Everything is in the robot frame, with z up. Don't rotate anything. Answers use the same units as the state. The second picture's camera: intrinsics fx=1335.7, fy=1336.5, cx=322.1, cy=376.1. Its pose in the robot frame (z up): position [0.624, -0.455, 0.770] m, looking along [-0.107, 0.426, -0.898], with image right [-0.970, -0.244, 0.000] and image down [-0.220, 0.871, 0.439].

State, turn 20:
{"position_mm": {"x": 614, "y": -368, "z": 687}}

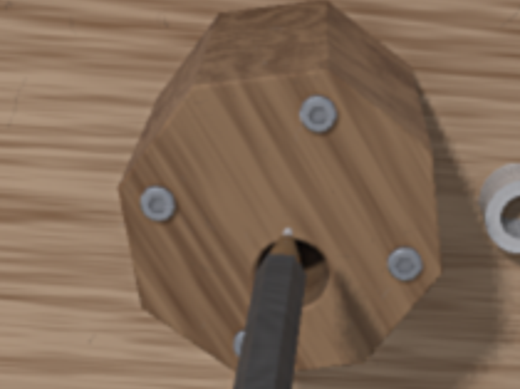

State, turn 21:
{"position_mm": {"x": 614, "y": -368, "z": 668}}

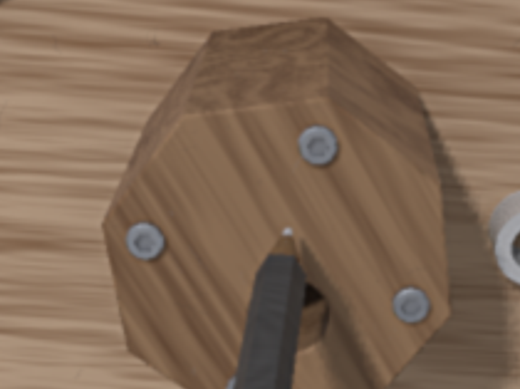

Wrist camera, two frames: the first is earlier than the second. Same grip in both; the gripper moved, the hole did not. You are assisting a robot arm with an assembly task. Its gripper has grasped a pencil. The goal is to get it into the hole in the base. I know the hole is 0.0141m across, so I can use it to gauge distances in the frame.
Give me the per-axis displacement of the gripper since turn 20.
{"x": 0, "y": 0, "z": -19}
